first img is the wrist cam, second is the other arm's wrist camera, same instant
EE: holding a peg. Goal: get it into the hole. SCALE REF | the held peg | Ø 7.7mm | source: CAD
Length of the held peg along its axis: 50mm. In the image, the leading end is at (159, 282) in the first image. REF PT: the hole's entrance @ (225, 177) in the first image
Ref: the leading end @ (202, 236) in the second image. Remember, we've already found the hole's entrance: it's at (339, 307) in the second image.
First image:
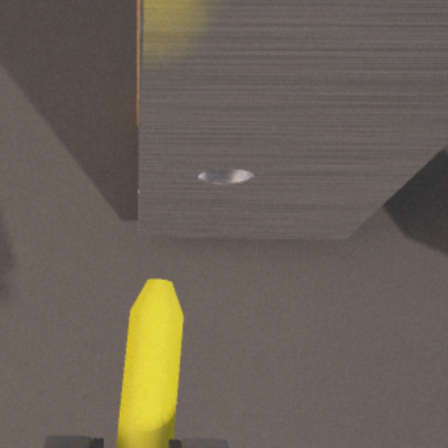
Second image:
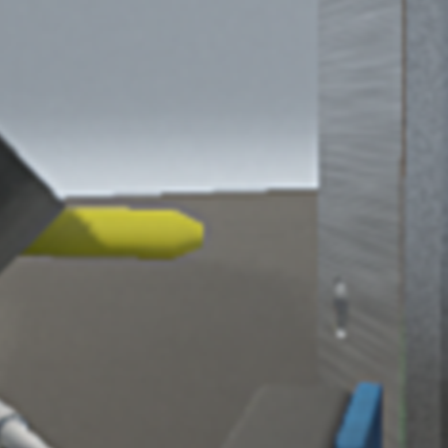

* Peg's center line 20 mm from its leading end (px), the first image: (146, 425)
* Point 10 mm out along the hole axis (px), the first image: (227, 236)
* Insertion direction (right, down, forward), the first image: [0.02, -0.94, 0.34]
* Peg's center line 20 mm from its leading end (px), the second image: (74, 233)
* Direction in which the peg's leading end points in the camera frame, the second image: [0.96, 0.02, 0.27]
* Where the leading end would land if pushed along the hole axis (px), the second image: (321, 233)
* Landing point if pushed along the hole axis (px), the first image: (159, 156)
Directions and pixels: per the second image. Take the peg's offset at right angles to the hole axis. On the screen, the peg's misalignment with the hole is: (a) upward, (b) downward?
(a) upward
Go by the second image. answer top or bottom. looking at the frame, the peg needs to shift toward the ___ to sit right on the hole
bottom
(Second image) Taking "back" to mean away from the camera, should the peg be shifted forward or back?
forward
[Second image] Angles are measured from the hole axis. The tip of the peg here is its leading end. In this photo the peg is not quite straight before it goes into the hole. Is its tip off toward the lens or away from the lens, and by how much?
Toward the lens, 5°
